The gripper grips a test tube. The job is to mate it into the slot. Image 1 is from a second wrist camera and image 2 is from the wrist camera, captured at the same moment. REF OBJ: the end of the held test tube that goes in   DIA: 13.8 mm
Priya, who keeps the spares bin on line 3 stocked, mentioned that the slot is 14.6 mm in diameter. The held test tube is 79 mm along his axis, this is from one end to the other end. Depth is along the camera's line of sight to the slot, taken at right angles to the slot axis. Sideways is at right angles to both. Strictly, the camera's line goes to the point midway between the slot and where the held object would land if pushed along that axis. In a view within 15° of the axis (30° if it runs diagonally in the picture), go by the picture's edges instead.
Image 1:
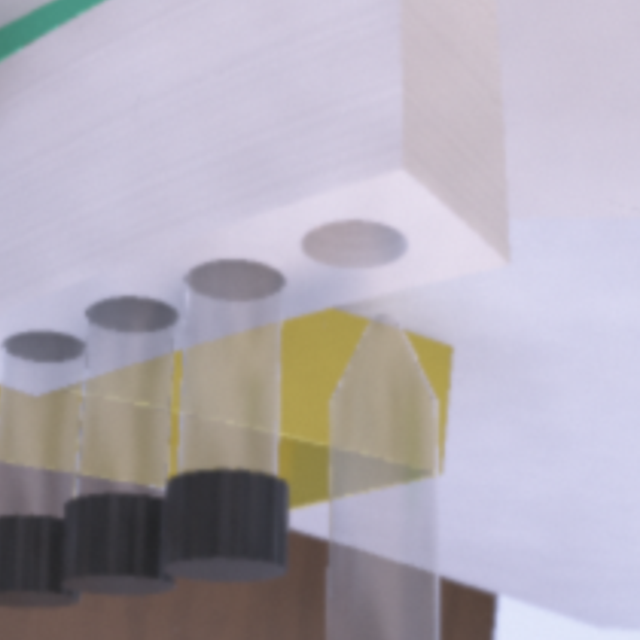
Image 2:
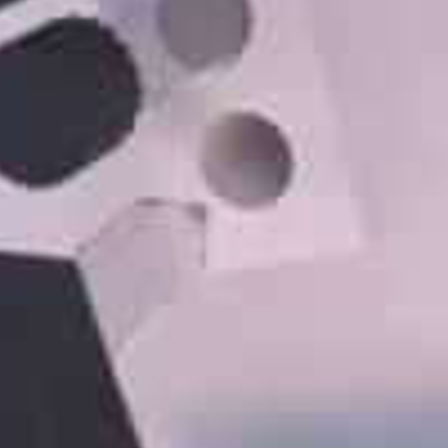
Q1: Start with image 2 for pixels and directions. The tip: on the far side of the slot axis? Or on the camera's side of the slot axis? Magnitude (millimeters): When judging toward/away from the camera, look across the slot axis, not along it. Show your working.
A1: Image 2: tip at (198, 213), slot at (244, 161)
Image 1: tip at (384, 319), slot at (354, 245)
Let g be the gap along the axis, d the offset away from image 2's camera, and s the offset downward in image 2
s ≈ 1.8 mm
In image 2 it looks 8.9 mm out along the axis: 0.53 g + 0.85 d - 0.01 s = 8.9
In image 1 it looks 10.1 mm out along the axis: 0.88 g + 0.27 d - 0.38 s = 10.1
Solving: g = 11.2 mm, d = 3.5 mm
Answer: Far side, 3.5 mm
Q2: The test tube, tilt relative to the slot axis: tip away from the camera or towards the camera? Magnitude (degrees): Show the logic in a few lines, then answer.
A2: If it were straight, the test tube would be seen about 35° from end-on
It's seen about 33° from end-on
Its tail end leans 35 - 33 = 2° towards the camera, so its tip points away from the camera
Answer: Away, 2 deg
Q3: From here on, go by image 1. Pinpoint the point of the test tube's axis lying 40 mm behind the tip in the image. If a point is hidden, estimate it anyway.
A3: (383, 610)
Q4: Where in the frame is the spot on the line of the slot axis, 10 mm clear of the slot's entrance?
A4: (354, 310)
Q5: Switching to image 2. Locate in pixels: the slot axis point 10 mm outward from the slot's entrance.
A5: (212, 186)
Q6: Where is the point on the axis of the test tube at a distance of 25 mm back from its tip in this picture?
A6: (113, 287)
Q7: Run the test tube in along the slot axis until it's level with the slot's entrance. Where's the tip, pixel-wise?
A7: (234, 185)
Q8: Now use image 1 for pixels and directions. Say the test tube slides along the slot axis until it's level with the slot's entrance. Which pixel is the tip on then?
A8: (384, 247)
